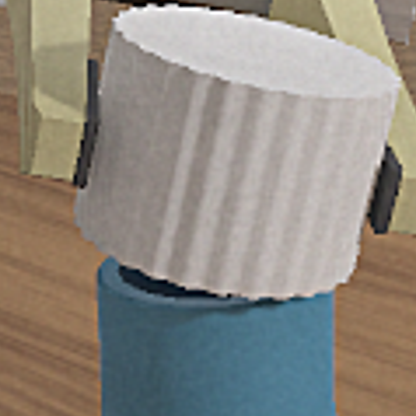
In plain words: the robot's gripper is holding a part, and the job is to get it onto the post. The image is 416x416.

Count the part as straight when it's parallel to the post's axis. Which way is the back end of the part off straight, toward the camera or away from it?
Toward the camera, by 2°.
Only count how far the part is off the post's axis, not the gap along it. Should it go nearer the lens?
No
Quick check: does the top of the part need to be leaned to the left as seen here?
Yes.
